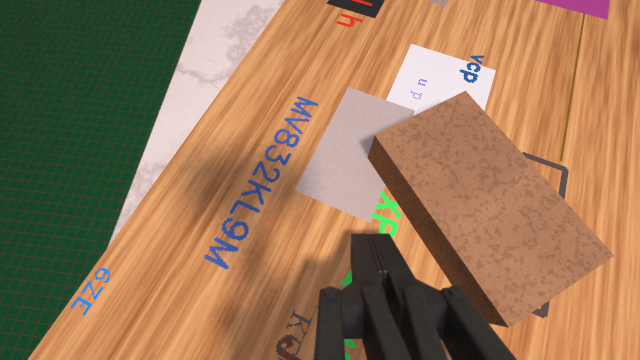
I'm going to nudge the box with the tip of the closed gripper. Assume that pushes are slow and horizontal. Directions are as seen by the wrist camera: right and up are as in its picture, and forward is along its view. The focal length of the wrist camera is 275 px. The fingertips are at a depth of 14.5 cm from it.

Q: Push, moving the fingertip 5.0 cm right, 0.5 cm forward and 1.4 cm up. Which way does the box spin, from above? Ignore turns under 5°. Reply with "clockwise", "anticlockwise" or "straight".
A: anticlockwise

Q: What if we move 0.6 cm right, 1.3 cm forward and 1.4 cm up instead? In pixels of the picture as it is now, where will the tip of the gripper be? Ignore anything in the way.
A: (375, 215)
